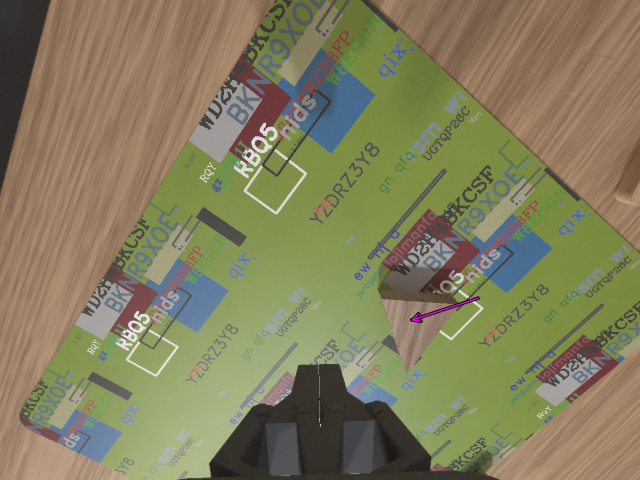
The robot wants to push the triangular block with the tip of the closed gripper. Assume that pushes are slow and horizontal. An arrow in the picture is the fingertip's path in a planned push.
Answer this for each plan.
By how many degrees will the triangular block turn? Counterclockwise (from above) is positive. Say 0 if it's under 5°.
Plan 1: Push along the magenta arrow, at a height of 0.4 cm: 31
